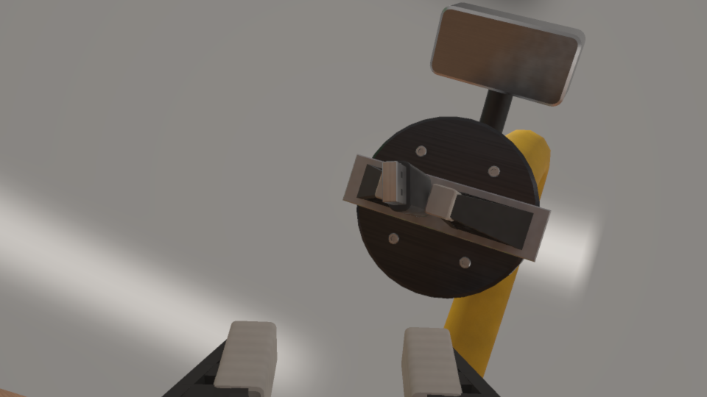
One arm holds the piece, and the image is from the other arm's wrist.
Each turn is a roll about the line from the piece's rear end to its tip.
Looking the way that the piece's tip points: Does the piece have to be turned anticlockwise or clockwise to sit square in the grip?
Anticlockwise
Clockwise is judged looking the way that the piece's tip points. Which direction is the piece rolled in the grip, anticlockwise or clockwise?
Clockwise
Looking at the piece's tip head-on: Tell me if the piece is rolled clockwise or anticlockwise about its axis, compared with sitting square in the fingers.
Anticlockwise
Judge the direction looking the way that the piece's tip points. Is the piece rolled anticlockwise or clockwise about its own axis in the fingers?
Clockwise
